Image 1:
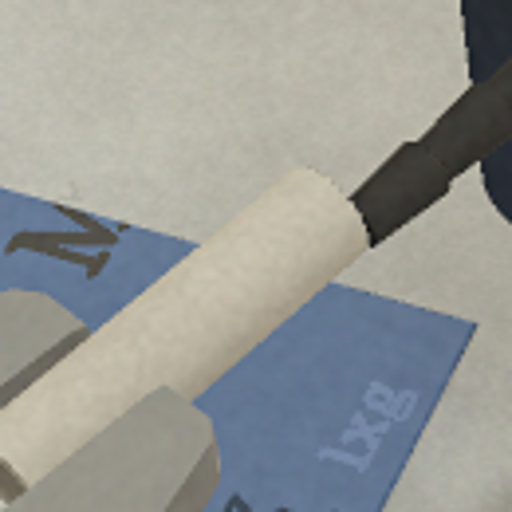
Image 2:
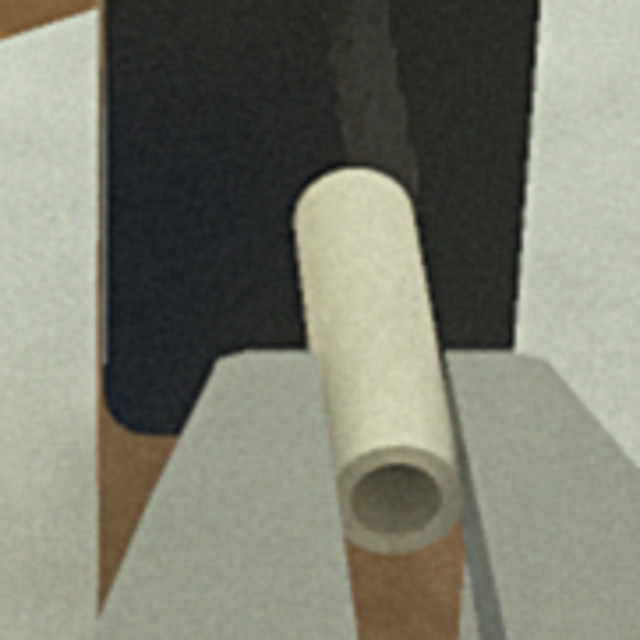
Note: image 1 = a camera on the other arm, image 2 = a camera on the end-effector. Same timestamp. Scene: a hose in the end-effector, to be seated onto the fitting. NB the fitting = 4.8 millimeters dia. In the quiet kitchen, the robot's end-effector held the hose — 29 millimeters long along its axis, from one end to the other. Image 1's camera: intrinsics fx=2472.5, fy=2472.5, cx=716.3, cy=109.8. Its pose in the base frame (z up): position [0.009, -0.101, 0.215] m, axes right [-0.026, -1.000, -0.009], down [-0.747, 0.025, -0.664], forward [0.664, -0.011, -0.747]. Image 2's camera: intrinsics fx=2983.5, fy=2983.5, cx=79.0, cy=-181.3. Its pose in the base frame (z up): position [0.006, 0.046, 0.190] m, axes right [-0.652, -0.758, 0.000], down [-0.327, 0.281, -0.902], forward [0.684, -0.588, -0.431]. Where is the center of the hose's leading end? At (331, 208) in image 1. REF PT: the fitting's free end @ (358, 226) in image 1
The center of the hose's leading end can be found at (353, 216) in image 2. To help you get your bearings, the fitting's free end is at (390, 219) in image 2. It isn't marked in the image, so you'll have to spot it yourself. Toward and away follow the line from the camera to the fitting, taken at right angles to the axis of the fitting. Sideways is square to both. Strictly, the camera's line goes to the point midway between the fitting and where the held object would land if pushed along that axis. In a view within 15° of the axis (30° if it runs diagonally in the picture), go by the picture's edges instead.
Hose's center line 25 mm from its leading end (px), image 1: (59, 438)
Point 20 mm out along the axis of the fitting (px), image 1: (144, 410)
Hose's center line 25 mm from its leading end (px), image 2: (388, 452)
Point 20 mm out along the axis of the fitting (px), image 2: (421, 402)
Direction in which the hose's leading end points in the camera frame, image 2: [0.00, -0.43, 0.90]
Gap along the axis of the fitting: 0.0001 m
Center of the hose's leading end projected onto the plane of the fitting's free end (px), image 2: (353, 215)
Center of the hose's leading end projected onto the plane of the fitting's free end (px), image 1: (332, 206)
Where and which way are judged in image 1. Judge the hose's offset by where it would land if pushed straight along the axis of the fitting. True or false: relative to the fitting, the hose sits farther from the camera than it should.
True
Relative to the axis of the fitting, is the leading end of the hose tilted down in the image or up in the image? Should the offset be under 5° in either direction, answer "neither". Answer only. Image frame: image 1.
neither
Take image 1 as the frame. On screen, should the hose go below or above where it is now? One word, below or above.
below
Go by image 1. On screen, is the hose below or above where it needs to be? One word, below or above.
above
